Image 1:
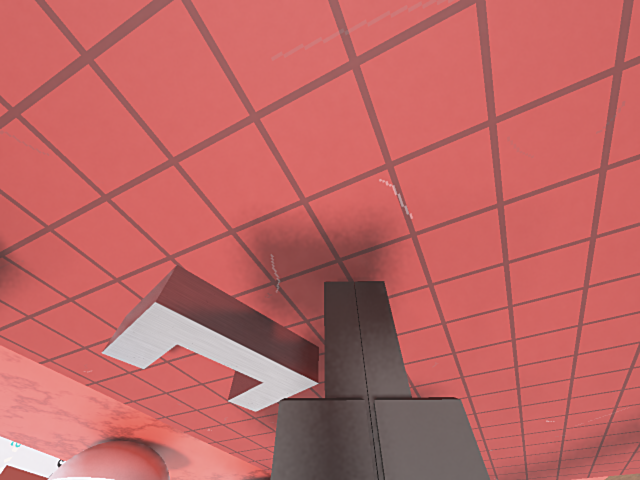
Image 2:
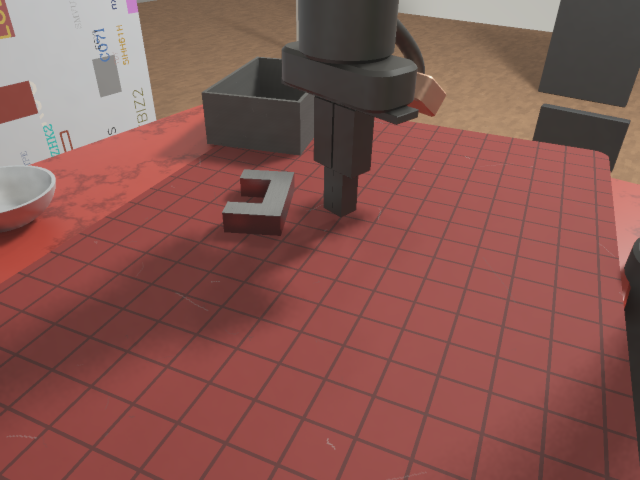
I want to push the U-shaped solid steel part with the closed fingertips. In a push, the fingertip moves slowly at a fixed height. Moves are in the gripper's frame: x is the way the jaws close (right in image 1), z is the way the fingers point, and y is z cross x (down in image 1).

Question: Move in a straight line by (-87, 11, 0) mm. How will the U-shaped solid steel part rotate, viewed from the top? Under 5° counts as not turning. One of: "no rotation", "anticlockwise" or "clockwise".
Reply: anticlockwise

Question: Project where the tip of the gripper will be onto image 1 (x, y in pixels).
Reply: (139, 315)

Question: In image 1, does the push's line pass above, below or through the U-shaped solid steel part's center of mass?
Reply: Above it

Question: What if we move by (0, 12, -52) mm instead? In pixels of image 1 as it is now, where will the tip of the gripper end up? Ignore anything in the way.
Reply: (366, 474)

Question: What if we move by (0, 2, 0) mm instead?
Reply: (352, 298)

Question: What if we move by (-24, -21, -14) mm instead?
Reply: (279, 284)

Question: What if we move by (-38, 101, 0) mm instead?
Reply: (281, 406)

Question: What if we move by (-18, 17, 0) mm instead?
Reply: (308, 322)
